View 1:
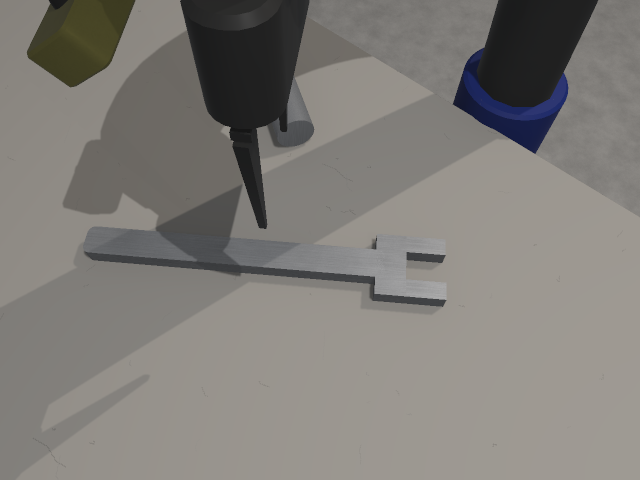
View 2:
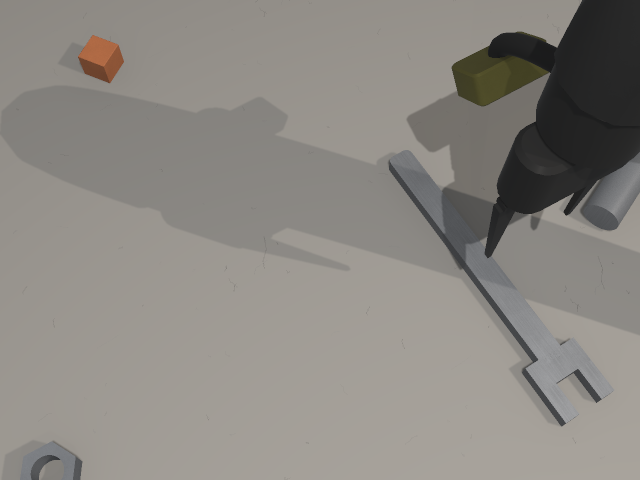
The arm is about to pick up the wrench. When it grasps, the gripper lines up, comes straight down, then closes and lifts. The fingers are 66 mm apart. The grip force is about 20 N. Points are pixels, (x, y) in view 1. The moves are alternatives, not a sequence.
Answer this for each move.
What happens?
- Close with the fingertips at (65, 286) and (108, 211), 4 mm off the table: A finger catches its edge, and pushes it aside.
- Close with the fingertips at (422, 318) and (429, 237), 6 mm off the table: It swings in the fingers, since they grip too far from its center of mass.
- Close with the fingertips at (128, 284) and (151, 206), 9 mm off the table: It swings in the fingers, since they grip too far from its center of mass.
